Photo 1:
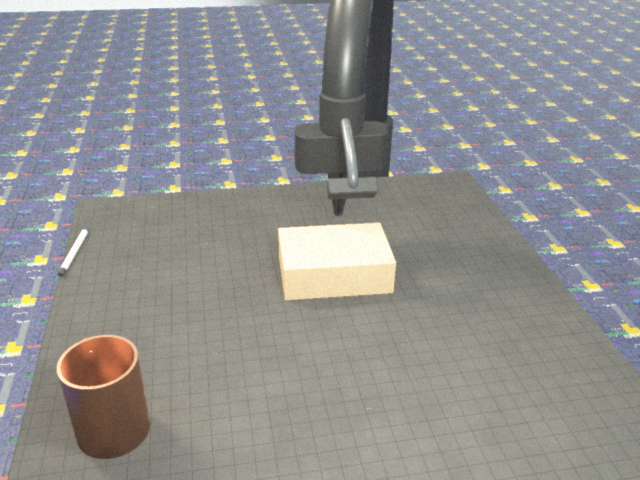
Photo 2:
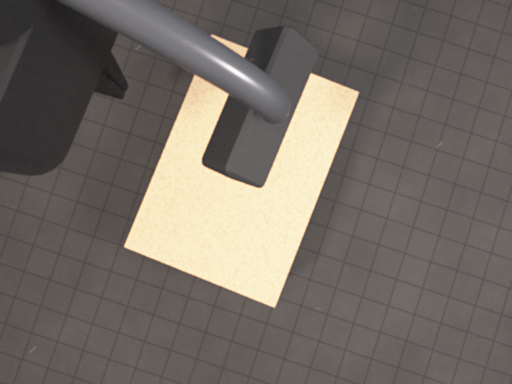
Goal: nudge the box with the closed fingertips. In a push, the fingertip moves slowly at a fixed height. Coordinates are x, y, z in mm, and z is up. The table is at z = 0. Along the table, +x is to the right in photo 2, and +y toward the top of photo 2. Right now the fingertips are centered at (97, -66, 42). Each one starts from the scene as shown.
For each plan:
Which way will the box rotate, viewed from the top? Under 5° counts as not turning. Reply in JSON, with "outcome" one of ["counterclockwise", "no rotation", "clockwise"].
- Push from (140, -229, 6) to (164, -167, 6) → {"outcome": "no rotation"}
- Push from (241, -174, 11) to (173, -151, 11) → {"outcome": "clockwise"}
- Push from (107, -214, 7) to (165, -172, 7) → {"outcome": "counterclockwise"}
